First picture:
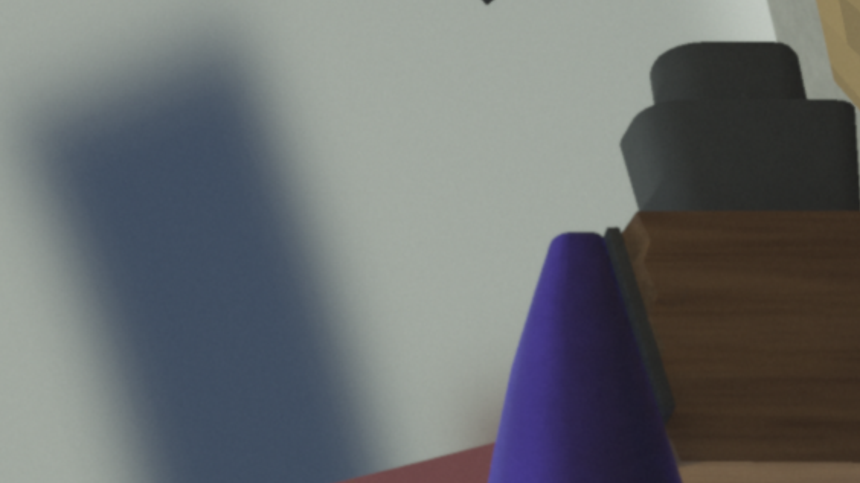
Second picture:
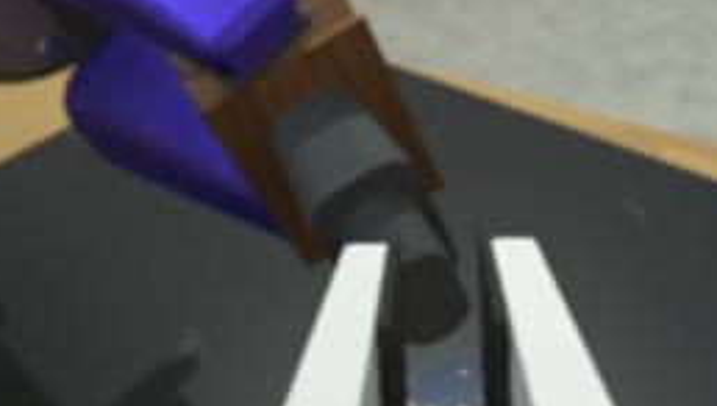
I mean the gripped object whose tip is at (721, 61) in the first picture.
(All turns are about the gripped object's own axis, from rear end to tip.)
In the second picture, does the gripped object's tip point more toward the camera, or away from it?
toward
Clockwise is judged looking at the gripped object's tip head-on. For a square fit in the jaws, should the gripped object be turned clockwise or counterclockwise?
counterclockwise
